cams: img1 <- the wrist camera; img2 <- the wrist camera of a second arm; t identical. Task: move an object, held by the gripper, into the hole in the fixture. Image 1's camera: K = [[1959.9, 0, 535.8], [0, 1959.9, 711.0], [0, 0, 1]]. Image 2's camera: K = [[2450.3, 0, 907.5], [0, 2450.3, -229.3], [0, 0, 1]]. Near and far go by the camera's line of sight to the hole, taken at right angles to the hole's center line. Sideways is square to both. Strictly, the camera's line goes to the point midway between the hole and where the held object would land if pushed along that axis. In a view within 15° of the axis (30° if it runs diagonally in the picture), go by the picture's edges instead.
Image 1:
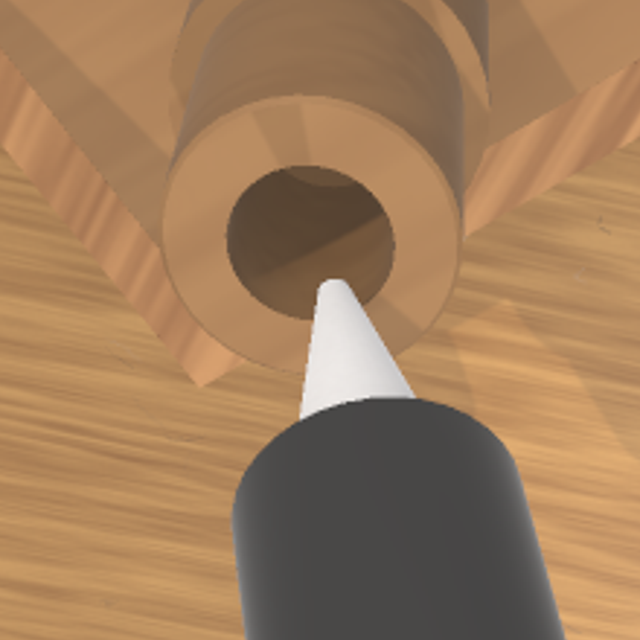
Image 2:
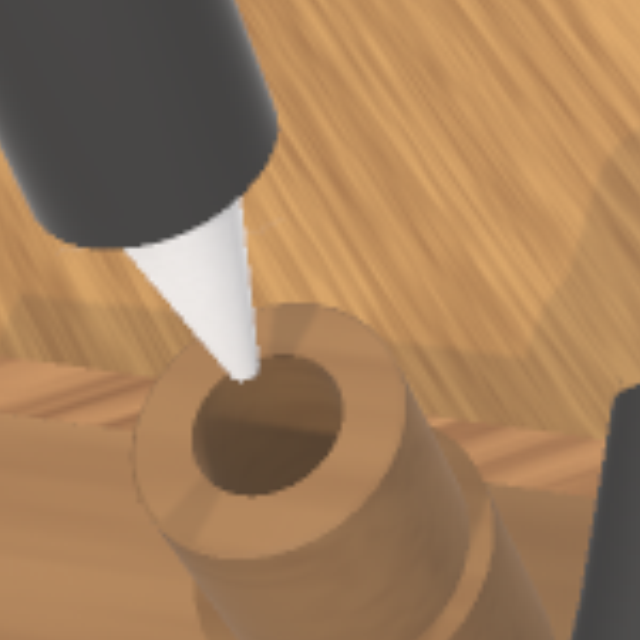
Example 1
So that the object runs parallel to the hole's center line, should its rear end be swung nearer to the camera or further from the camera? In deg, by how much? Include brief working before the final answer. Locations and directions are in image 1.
Tip at [334, 292]
30 mm back along its center line: [394, 590]
If it were straight, that would be at [305, 542]
The difference has a component of 41.2 px further from the camera
At about 14.24 px/mm, that's 41.2 / 14.24 = 2.9 mm
Its rear end leans asin(2.9 / 30) = 6° that way, so its tip points nearer to the camera
Answer: 6 degrees nearer
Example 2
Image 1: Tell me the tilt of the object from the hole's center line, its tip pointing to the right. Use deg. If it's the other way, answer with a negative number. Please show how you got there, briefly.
Tip at [334, 292]
30 mm back along its center line: [394, 590]
If it were straight, that would be at [305, 542]
The difference has a component of 95.4 px to the right
At about 17.53 px/mm, that's 95.4 / 17.53 = 5.4 mm
Its rear end leans asin(5.4 / 30) = 10° that way, so its tip points to the left
Answer: -10
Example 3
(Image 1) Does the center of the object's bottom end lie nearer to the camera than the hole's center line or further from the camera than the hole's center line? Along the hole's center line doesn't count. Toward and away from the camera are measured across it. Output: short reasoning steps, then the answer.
Image 1: tip at [334, 292], hole at [310, 245]
Image 2: tip at [244, 369], hole at [267, 423]
Let g be the gap along the axis, d the offset away from image 1's camera, and s the offset to the right in image 1
s ≈ 2.0 mm
In image 1 it looks 2.8 mm out along the axis: 0.45 g + 0.89 d - 0.01 s = 2.8
In image 2 it looks 4.4 mm out along the axis: 0.53 g + 0.03 d + 0.84 s = 4.4
Solving: g = 5.1 mm, d = 0.6 mm
Answer: further
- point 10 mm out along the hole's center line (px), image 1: [301, 313]
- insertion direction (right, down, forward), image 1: [-0.02, -0.64, 0.77]
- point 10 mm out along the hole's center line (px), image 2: [230, 361]
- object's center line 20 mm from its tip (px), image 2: [167, 186]
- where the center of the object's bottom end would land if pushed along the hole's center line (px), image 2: [263, 400]
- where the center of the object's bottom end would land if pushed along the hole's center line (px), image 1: [338, 258]
